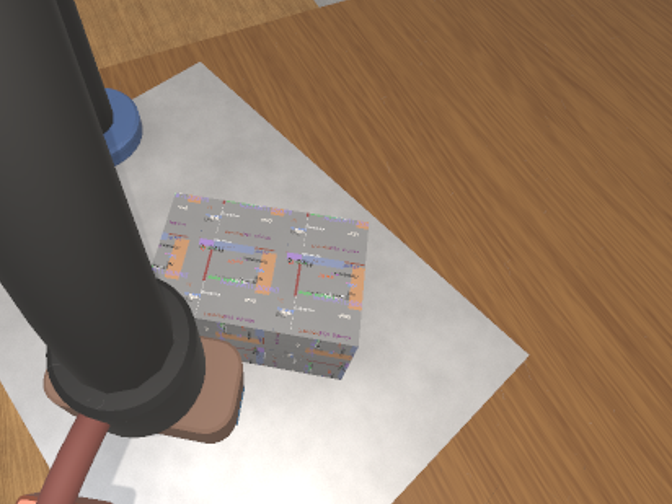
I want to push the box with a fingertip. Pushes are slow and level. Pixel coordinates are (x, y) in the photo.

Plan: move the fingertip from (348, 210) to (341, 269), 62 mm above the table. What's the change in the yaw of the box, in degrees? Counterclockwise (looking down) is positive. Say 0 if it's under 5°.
-22

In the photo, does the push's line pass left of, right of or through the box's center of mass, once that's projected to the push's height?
Right of it

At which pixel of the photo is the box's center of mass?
(259, 287)

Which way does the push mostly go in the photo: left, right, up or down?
down
